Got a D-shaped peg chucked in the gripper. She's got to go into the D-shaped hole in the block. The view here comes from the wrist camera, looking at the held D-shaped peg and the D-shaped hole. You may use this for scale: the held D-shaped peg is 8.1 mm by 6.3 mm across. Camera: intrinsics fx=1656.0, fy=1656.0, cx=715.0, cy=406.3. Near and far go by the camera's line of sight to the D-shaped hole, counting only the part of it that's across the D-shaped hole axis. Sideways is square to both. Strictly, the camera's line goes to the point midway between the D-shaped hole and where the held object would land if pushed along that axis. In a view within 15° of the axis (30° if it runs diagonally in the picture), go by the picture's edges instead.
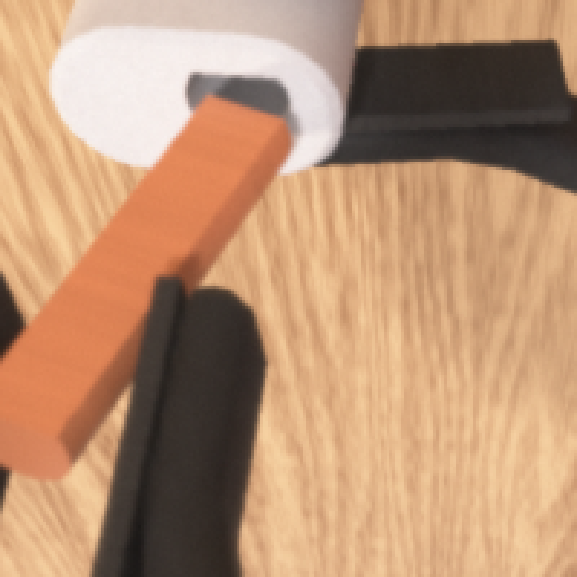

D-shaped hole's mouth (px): (238, 99)
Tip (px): (247, 128)
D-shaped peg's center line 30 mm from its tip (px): (55, 388)
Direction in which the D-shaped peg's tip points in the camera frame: [0.28, -0.72, 0.63]
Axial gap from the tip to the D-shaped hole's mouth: 2.3 mm
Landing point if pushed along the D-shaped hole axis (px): (251, 110)
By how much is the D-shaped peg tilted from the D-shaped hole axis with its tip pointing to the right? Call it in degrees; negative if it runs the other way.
17
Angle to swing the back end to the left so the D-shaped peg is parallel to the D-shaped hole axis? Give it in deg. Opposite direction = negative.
-17
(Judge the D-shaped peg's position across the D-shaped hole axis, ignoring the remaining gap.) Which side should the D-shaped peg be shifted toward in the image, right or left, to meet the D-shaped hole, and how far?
Left, 1.2 mm
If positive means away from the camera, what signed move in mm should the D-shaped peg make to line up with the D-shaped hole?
-0.7 mm
